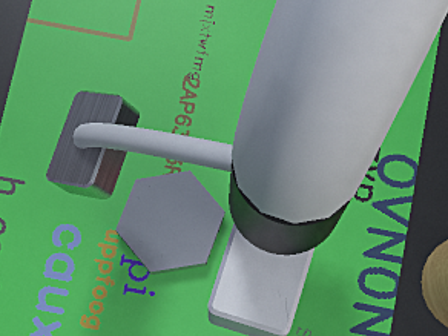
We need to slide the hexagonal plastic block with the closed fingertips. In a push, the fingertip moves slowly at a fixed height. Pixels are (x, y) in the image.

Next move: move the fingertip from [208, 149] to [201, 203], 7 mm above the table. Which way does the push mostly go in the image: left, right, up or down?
down

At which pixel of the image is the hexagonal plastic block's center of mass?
[170, 222]

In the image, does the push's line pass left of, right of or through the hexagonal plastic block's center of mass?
Right of it

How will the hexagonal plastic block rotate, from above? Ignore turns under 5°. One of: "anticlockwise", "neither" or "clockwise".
clockwise
